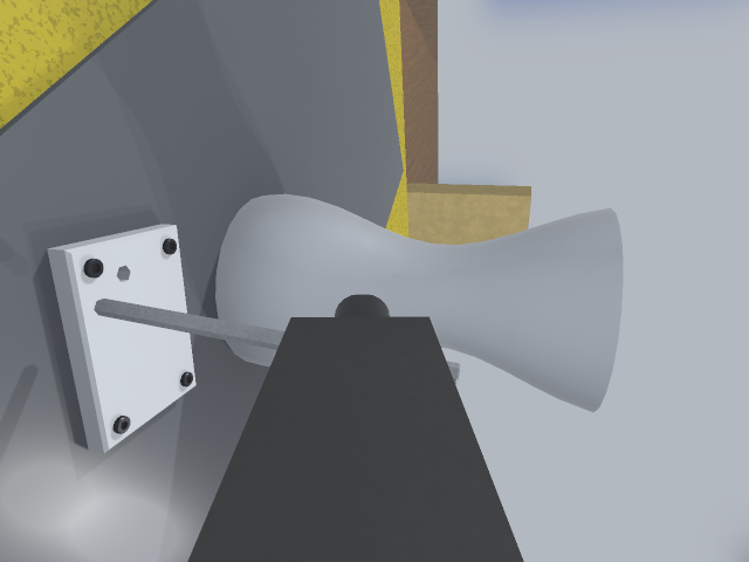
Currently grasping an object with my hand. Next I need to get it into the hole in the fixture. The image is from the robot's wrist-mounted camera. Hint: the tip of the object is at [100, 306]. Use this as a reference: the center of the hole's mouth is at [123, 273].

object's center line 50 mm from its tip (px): [294, 343]
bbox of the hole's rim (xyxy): [116, 265, 130, 282]
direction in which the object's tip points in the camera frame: [-0.96, -0.14, 0.25]
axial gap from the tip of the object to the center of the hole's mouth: 5.6 mm
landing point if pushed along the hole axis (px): [81, 304]
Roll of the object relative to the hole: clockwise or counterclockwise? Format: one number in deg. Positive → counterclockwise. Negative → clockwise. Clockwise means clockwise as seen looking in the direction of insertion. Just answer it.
0.0
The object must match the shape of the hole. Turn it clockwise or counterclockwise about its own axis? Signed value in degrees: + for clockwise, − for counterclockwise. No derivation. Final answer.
0.0
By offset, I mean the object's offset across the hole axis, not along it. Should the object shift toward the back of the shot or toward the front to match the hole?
Toward the back
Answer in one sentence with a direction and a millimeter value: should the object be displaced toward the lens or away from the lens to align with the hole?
It should be displaced 11.2 mm away from the lens.
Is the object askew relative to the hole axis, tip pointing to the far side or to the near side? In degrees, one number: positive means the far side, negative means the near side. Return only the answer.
-1.3
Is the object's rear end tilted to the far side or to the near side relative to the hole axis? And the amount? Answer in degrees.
far side, 1.3°
